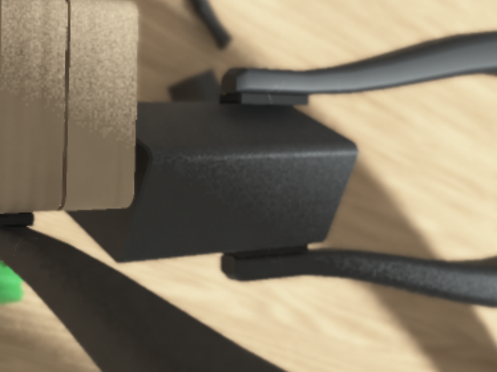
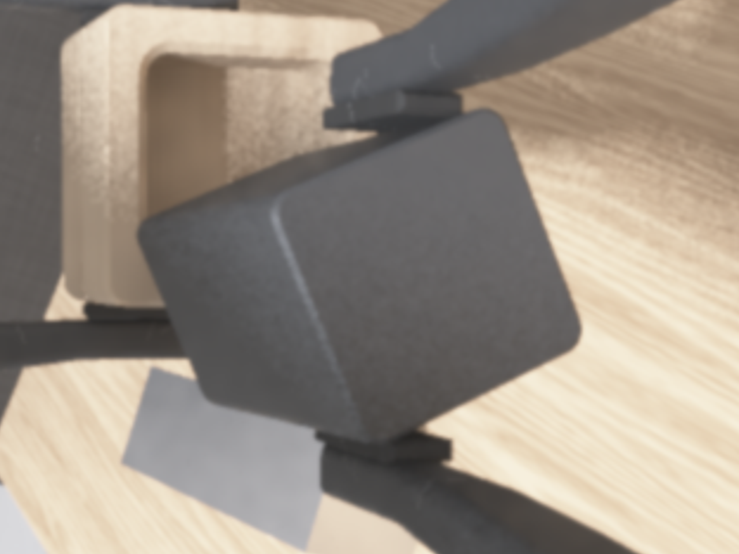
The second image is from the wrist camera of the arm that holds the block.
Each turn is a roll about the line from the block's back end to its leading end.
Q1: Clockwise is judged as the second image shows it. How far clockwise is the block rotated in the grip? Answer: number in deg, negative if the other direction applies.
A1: -25
